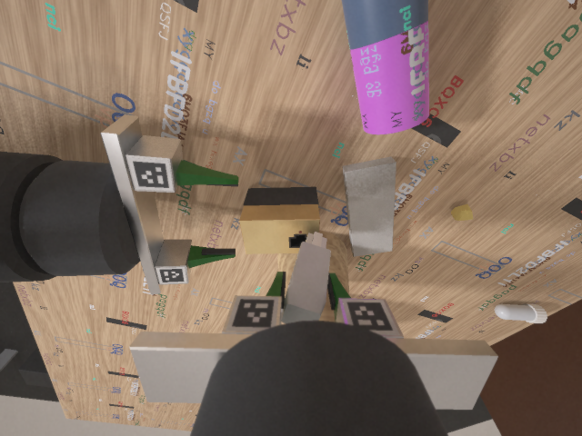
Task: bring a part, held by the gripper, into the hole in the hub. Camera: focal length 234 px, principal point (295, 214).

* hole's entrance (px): (300, 242)
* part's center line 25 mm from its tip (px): (310, 267)
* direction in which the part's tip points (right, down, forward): [0.19, -0.48, 0.86]
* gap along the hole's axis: 4.0 mm
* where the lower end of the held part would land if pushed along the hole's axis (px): (315, 235)
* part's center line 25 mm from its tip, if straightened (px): (319, 271)

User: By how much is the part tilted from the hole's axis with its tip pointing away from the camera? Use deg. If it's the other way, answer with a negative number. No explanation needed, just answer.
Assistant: 8

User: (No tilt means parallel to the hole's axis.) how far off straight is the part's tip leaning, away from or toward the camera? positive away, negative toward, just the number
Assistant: +8°

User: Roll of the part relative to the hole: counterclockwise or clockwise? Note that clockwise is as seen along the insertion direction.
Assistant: clockwise

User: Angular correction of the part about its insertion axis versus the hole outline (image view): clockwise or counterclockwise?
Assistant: counterclockwise

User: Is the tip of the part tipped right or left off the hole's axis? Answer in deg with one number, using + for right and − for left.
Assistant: 11

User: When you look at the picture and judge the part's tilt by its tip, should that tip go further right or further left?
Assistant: The tip should go further left.

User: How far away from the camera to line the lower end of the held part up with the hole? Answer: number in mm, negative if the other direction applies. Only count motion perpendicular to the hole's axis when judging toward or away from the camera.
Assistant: 5.1
